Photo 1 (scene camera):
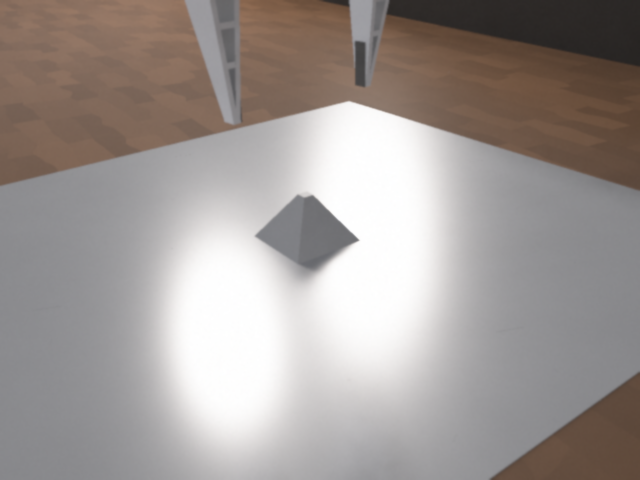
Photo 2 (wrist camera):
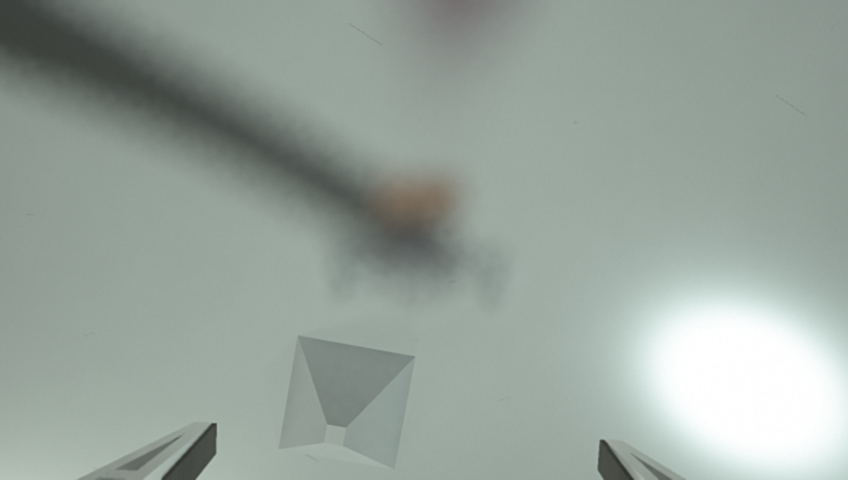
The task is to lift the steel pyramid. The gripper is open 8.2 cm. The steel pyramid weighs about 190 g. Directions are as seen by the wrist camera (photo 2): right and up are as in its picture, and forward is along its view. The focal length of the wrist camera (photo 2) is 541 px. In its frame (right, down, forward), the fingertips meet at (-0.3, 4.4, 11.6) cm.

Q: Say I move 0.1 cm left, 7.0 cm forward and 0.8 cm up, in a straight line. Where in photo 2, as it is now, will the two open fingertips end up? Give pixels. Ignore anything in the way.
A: (290, 340) and (528, 350)

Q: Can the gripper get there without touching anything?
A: Yes.

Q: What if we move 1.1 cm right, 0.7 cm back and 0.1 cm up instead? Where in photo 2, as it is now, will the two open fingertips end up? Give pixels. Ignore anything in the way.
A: (258, 445) and (662, 462)

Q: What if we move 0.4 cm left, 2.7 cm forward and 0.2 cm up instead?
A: (239, 394) and (548, 408)
